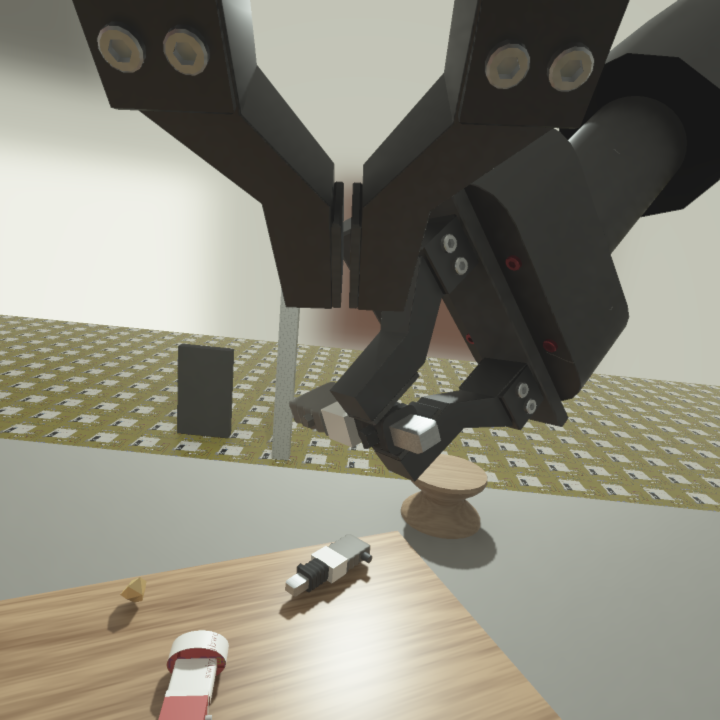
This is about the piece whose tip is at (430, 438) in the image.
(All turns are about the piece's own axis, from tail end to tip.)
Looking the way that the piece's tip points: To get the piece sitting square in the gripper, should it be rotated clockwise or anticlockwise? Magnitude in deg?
Clockwise, 20 degrees

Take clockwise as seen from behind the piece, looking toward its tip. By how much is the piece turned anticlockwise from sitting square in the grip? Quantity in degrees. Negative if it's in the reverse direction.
20

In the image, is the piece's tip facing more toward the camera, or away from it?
Toward

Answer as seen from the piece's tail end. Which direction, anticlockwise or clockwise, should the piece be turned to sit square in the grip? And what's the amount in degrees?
Clockwise, 20 degrees

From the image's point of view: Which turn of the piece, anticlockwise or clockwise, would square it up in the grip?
Anticlockwise
